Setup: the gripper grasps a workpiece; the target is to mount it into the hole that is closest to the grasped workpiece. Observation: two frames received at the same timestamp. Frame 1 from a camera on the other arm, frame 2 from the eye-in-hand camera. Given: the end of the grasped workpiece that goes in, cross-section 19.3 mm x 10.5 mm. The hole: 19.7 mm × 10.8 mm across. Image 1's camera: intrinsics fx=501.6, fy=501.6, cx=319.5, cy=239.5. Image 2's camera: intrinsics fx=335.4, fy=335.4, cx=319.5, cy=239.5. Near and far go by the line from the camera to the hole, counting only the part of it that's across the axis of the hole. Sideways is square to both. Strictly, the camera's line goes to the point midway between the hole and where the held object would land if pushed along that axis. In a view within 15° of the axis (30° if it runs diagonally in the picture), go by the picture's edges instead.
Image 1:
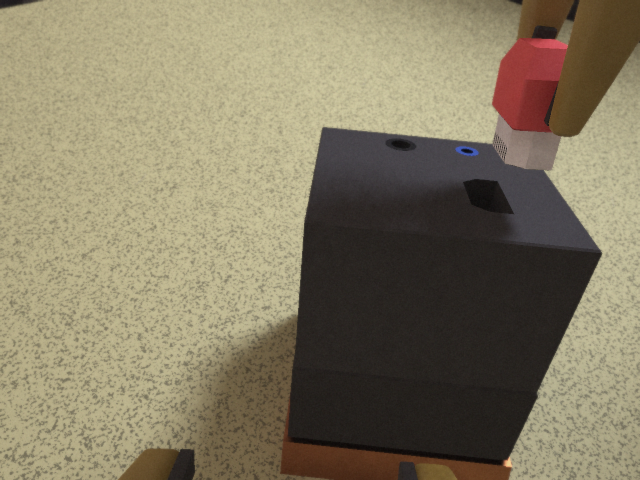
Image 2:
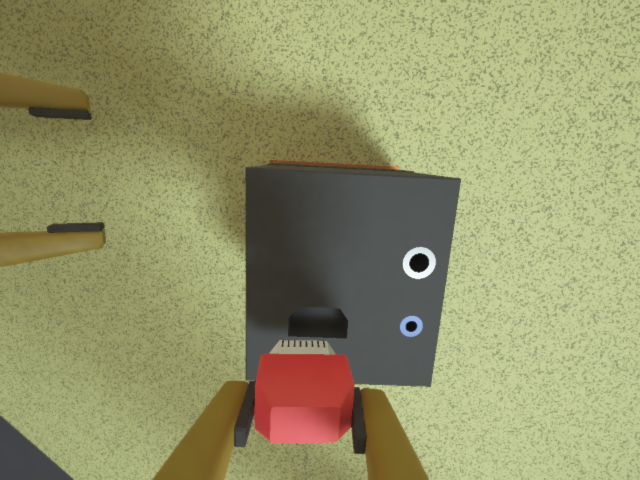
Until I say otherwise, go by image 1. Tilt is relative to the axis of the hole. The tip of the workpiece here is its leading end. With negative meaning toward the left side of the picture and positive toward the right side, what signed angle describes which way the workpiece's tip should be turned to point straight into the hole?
-3°

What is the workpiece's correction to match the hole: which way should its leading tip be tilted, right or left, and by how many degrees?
Left, 3 degrees

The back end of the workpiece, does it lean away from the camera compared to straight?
Yes

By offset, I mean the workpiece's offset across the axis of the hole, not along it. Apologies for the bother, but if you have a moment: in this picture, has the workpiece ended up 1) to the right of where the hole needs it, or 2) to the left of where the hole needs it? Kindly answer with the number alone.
1

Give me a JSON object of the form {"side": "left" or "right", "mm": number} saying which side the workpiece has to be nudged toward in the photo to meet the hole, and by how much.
{"side": "left", "mm": 5.0}

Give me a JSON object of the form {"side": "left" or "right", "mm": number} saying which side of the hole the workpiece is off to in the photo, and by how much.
{"side": "right", "mm": 5.0}

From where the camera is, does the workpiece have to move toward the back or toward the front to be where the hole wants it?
back

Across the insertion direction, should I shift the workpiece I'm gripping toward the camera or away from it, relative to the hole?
I should shift it away from the camera.
